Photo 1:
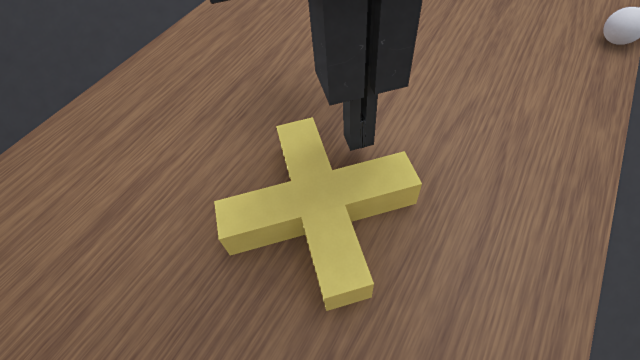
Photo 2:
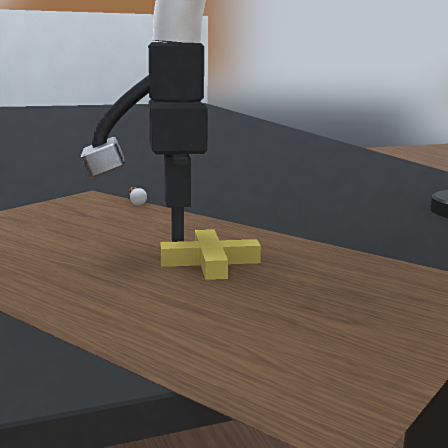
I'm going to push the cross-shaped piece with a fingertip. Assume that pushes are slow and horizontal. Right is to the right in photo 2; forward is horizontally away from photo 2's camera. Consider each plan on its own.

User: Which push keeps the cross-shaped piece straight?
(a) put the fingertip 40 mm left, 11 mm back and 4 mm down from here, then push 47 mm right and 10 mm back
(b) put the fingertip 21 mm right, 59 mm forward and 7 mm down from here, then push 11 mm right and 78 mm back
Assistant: (b)

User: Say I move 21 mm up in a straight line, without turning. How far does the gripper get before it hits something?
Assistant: All the way

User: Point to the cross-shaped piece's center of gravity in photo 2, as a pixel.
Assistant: (210, 252)
